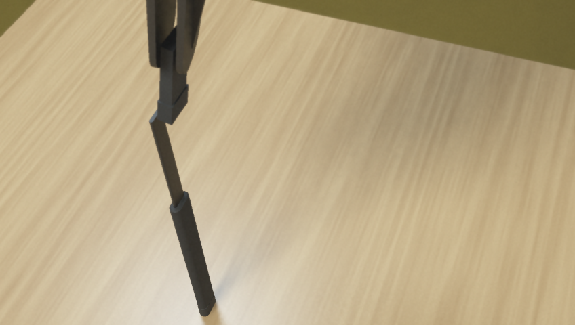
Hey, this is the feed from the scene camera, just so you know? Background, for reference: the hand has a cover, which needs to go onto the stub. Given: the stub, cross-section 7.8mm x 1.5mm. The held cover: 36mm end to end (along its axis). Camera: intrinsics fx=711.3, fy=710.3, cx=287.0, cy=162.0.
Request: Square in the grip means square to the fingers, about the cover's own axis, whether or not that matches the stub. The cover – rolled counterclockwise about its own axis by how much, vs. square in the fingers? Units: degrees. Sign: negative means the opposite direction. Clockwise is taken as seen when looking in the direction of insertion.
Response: -13
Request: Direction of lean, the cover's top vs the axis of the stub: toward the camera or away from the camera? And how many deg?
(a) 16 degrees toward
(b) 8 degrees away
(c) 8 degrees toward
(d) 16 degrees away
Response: c
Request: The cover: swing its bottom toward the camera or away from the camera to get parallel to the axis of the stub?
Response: Toward
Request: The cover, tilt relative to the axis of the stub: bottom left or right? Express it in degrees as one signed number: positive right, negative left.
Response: -9
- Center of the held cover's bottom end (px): (172, 110)
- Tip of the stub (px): (155, 114)
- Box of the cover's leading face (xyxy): [156, 96, 188, 126]
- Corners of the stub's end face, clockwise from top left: (158, 106), (162, 107), (152, 122), (148, 121)
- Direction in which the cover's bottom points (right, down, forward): [-0.15, 0.57, 0.81]
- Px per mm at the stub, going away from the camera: 2.0
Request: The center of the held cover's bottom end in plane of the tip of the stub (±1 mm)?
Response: Yes
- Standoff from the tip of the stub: 0.0009 m
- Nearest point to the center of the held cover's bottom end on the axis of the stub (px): (154, 112)
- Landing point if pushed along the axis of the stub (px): (173, 112)
